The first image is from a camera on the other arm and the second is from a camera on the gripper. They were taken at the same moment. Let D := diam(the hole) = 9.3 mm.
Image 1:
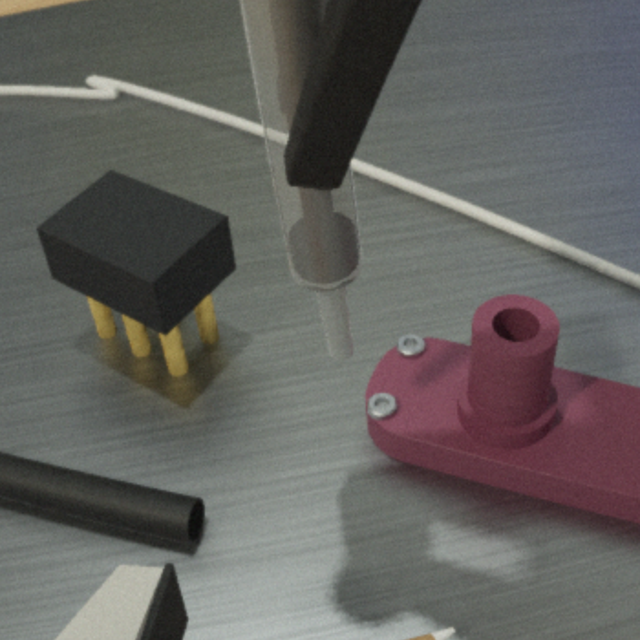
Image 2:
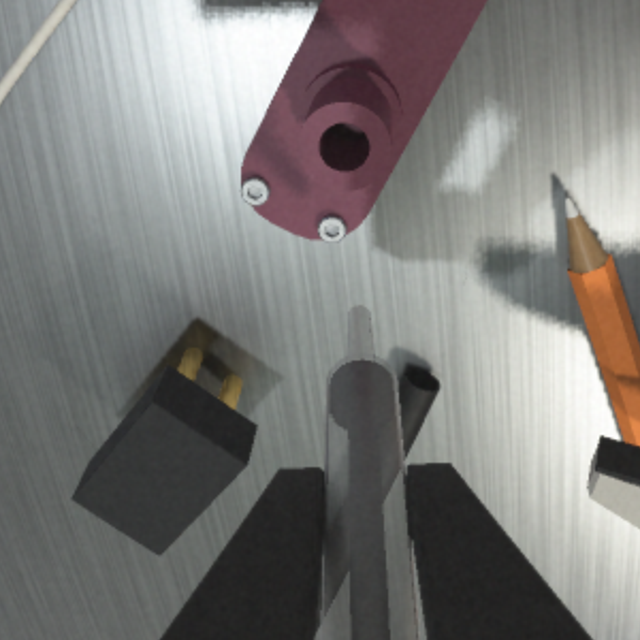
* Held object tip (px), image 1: (341,351)
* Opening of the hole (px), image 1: (516,324)
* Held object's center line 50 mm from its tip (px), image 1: (306,134)
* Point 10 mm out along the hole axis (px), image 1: (520,286)
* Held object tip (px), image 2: (359,315)
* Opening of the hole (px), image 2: (344,147)
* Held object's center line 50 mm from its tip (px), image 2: (365,487)
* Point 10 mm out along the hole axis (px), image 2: (340,164)
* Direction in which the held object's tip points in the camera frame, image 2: [-0.01, -0.41, 0.91]
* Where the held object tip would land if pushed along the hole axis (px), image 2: (359,314)
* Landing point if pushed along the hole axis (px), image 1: (341,352)

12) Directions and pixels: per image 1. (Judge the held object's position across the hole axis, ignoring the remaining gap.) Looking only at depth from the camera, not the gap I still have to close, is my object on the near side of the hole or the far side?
It's on the near side.

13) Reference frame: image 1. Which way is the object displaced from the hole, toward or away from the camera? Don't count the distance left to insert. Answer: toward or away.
toward

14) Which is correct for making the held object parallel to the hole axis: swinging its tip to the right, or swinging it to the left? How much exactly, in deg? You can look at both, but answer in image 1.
Left, 3 degrees

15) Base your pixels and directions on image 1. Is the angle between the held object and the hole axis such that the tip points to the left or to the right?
Right

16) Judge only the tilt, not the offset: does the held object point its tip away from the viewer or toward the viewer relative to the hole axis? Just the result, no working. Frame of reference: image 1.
Away

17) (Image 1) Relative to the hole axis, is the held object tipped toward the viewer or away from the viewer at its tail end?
Toward

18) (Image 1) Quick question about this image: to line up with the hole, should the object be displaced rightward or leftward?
It should be displaced rightward.

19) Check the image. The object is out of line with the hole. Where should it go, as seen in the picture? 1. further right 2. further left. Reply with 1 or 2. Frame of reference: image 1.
1

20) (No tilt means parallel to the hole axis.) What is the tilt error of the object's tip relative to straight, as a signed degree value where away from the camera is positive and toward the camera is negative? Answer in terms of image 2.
-3°

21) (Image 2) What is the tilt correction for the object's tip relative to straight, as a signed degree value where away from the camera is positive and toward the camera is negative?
+3°

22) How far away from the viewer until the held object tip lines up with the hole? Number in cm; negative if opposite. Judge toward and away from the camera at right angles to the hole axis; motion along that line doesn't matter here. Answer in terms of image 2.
-3.31

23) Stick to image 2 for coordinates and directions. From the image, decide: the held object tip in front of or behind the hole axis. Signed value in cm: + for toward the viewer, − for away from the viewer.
-3.31
